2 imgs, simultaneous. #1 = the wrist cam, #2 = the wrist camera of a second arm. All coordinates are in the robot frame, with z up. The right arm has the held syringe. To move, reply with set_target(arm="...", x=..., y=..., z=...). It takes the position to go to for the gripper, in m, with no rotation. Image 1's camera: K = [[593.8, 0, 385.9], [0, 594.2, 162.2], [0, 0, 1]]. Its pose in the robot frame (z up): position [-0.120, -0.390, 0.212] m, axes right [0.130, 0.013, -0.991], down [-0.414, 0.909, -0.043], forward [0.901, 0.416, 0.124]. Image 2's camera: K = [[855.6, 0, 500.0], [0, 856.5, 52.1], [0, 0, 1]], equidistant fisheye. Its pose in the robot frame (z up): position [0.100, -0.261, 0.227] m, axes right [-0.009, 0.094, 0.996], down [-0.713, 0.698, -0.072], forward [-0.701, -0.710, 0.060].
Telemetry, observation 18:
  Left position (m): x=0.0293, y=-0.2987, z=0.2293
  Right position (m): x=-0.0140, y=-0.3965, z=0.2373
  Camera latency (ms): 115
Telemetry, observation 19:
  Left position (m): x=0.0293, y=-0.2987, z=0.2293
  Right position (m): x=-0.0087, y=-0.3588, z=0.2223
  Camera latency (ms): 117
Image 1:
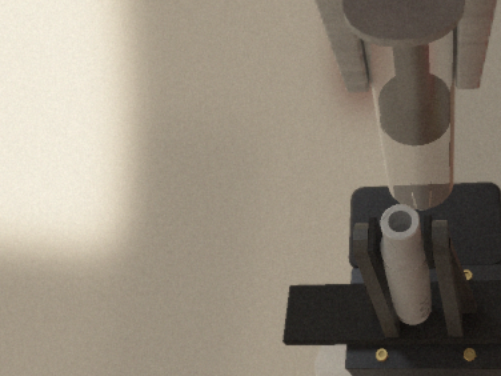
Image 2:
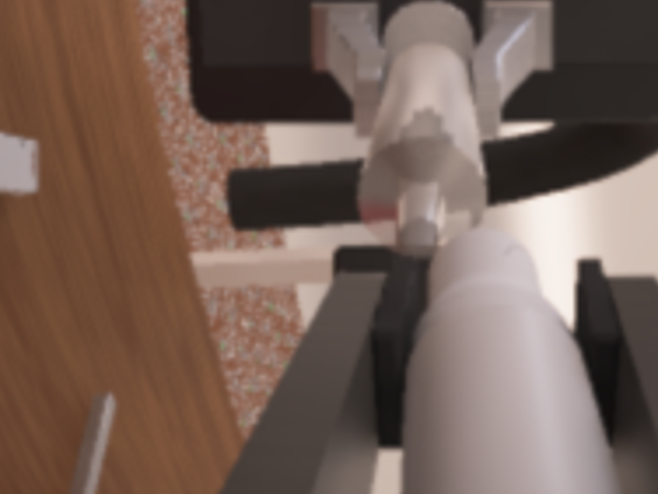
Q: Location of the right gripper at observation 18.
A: x=-0.0140, y=-0.3965, z=0.2373

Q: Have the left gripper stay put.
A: set_target(arm="left", x=0.0293, y=-0.2987, z=0.2293)

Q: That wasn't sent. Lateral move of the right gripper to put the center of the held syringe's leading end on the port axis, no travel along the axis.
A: set_target(arm="right", x=-0.0094, y=-0.3583, z=0.2289)
